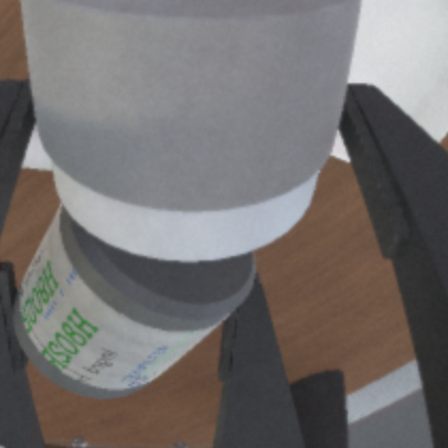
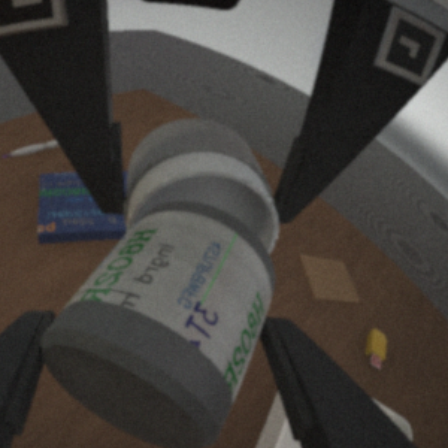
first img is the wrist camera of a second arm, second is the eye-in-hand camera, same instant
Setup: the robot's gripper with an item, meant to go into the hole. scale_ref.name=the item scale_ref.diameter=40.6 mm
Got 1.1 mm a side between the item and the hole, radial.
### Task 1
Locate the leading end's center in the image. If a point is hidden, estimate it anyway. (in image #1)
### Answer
[172, 222]

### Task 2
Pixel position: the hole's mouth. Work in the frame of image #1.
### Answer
[185, 164]

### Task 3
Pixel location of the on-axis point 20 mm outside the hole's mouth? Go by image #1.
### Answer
[181, 241]

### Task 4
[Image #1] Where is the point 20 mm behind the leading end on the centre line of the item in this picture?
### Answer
[129, 277]

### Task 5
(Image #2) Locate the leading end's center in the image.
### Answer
[202, 263]

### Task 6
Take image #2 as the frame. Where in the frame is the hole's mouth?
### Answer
[203, 238]

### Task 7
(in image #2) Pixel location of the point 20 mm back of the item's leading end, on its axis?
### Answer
[171, 317]

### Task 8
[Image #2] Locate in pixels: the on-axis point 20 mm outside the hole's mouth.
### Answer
[211, 288]

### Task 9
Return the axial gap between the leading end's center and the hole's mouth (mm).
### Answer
13

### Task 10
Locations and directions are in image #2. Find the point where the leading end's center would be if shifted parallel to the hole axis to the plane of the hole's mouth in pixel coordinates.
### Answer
[198, 233]

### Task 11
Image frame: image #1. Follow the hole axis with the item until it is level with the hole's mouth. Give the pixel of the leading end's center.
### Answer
[174, 169]

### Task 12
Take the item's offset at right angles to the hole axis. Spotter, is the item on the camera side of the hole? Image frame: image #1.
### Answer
Yes

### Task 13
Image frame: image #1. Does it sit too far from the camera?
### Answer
No.

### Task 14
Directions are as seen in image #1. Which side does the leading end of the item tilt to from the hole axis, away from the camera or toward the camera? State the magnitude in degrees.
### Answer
0 degrees

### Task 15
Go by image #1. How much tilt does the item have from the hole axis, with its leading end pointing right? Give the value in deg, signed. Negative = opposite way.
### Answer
+26

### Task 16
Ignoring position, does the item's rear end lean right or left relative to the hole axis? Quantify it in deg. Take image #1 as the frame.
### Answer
26 degrees left
